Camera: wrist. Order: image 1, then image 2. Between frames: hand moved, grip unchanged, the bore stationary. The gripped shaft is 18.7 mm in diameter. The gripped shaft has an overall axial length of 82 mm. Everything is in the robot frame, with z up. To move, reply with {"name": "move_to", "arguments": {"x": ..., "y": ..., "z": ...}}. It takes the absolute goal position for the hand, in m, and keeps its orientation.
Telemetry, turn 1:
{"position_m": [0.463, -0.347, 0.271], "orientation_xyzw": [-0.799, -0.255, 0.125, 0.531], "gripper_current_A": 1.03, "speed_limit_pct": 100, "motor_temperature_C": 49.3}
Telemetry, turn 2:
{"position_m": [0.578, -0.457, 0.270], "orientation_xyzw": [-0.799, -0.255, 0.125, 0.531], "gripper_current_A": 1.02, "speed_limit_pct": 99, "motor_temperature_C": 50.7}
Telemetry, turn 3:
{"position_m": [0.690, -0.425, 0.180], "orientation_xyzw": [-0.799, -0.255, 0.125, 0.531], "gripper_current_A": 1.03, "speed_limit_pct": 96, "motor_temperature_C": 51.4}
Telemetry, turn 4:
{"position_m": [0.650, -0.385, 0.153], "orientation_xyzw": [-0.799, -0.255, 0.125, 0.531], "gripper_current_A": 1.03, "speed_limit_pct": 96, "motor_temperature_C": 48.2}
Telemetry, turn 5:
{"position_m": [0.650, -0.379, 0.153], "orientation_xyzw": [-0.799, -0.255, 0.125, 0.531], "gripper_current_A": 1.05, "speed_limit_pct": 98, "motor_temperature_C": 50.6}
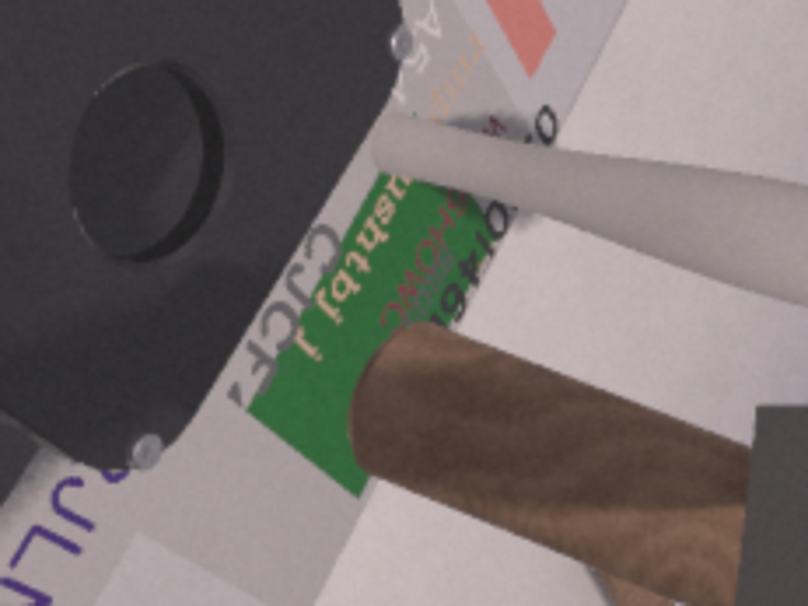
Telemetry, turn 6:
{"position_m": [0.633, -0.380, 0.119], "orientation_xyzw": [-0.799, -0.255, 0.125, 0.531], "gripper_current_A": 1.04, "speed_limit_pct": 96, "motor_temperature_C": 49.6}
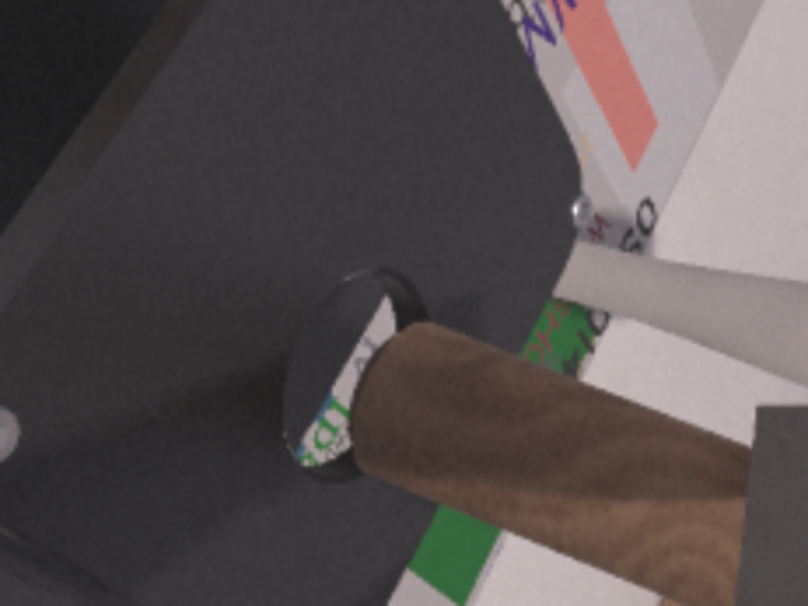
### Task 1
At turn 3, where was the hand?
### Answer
[0.690, -0.425, 0.180]
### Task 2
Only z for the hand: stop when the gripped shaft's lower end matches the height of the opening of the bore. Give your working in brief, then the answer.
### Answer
Now at [0.633, -0.380, 0.119]
Move by [0.000, 0.000, -0.001]
x: 0.633 + 0.000 = 0.633
y: -0.380 + 0.000 = -0.380
z: 0.119 - 0.001 = 0.118
Final answer: {"name": "move_to", "arguments": {"x": 0.633, "y": -0.380, "z": 0.118}}
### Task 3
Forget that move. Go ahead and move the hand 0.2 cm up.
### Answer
{"name": "move_to", "arguments": {"x": 0.633, "y": -0.380, "z": 0.121}}
